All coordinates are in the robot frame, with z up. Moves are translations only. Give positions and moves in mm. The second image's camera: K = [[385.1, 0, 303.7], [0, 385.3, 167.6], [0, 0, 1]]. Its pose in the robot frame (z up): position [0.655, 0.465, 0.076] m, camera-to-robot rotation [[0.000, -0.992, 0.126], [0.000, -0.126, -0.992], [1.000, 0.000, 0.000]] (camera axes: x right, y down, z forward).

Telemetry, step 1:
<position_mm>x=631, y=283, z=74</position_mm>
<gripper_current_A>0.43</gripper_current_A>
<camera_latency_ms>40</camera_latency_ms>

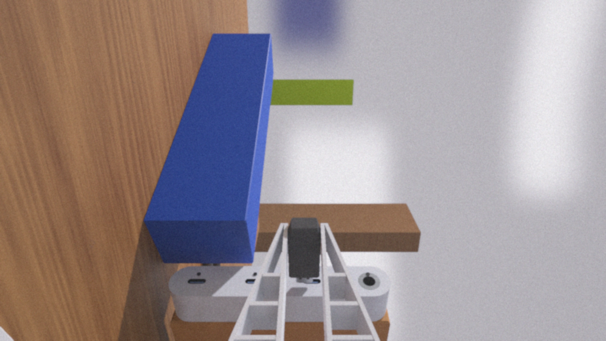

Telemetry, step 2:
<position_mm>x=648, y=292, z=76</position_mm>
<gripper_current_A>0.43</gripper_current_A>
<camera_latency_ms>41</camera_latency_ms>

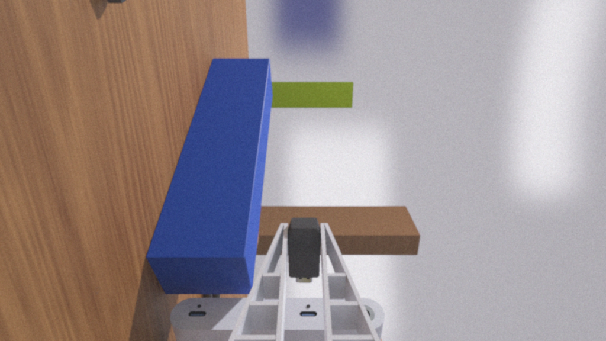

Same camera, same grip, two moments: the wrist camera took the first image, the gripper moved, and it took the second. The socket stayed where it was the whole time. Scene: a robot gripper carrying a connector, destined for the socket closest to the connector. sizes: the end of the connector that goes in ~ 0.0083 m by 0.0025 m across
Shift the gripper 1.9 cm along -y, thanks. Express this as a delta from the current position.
x=0, y=-19, z=0

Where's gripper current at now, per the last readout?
0.43 A
